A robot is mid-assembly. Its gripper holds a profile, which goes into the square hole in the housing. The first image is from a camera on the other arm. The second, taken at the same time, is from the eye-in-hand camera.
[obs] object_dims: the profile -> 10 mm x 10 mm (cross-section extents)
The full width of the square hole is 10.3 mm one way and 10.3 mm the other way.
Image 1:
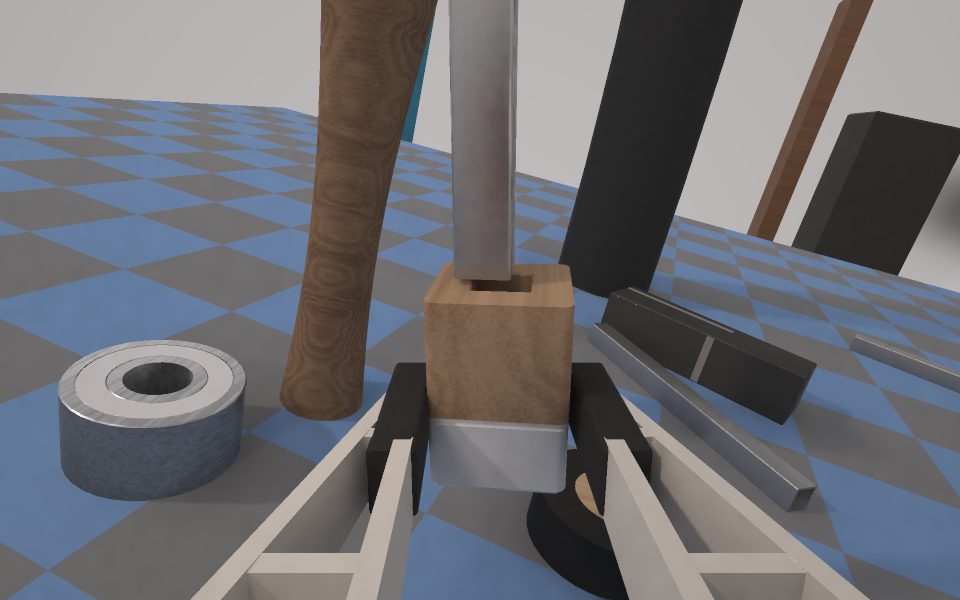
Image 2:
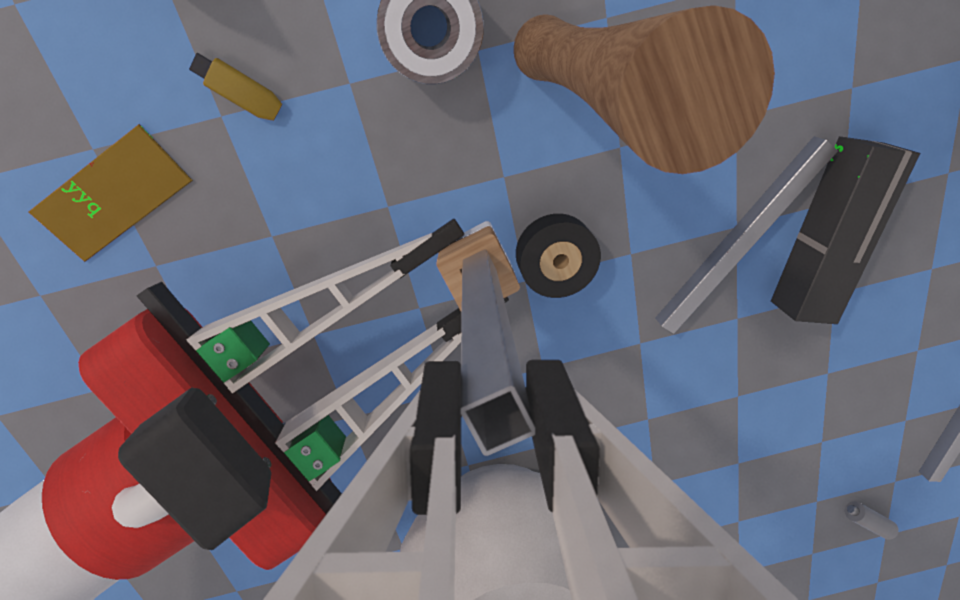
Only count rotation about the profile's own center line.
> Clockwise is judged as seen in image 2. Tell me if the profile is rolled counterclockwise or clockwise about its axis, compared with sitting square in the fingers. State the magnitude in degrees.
Counterclockwise, 25 deg
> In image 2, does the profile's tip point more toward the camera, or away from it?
Away
